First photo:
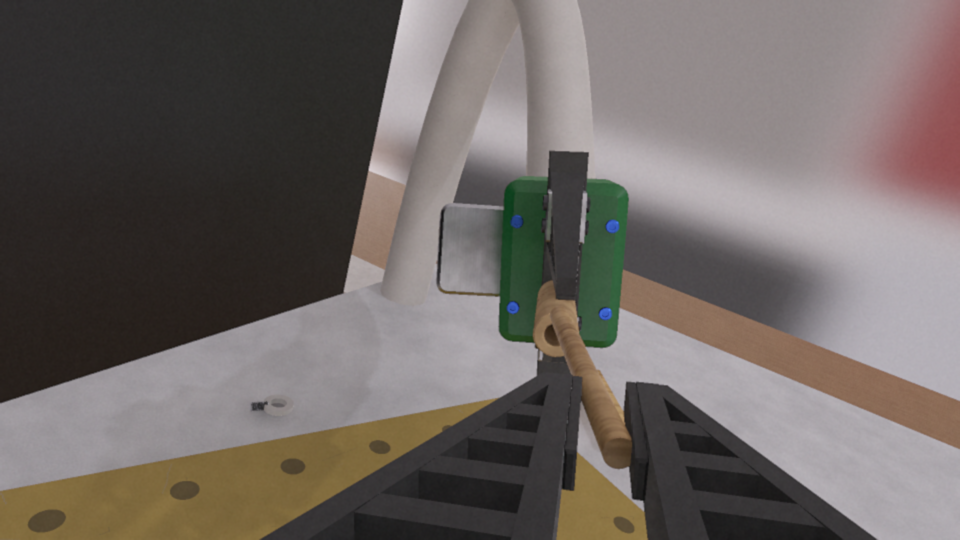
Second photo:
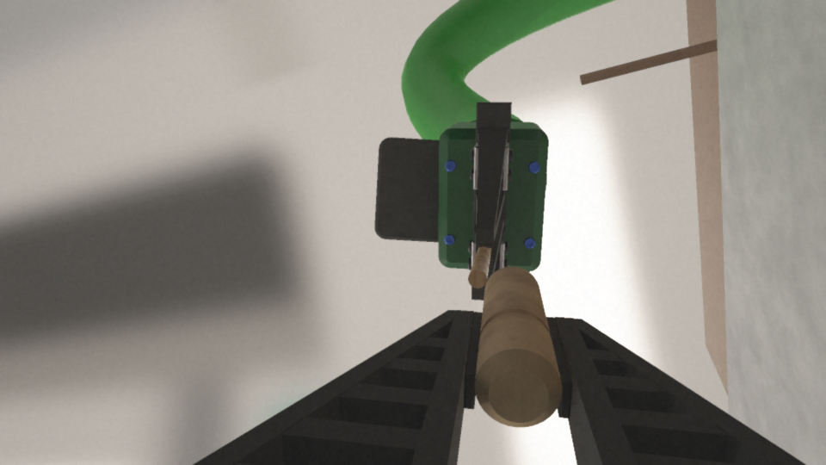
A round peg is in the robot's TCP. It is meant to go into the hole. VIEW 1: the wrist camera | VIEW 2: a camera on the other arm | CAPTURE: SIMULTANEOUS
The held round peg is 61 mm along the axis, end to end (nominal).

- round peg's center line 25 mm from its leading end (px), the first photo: (575, 352)
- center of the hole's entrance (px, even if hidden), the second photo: (512, 292)
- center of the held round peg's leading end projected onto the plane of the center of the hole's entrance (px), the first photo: (558, 305)
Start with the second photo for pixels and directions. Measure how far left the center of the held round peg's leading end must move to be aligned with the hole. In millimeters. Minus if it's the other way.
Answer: -7.4
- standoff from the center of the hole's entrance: 8.3 mm
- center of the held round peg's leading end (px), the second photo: (477, 279)
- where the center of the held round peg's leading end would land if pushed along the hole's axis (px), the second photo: (475, 291)
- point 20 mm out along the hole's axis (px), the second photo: (510, 265)
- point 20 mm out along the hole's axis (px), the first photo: (556, 364)
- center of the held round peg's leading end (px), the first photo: (559, 315)
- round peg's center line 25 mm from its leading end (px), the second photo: (481, 261)
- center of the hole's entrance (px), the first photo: (556, 335)
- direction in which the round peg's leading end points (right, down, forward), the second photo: [-0.17, 0.09, -0.98]
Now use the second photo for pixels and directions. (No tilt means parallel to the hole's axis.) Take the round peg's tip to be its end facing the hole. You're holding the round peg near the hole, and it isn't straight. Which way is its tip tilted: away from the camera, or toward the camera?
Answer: toward
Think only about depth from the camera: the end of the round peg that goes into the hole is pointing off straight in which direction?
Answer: Toward the camera
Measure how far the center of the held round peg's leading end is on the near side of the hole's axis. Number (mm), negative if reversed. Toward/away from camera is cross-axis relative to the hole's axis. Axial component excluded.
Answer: -0.3
